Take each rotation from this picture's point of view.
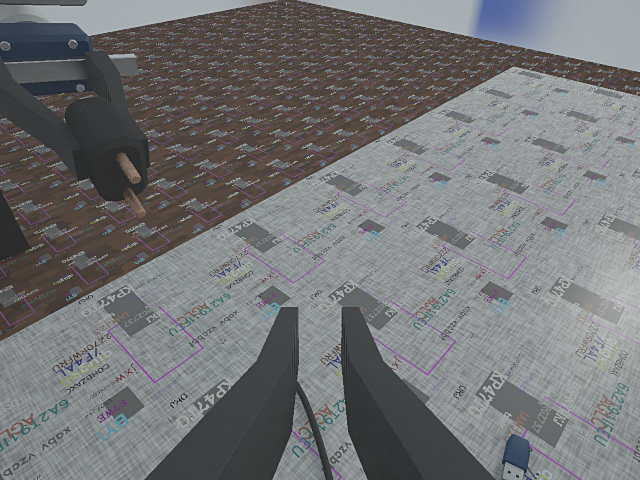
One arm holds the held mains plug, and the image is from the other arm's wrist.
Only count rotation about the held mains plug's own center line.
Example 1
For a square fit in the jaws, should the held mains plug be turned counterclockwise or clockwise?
clockwise
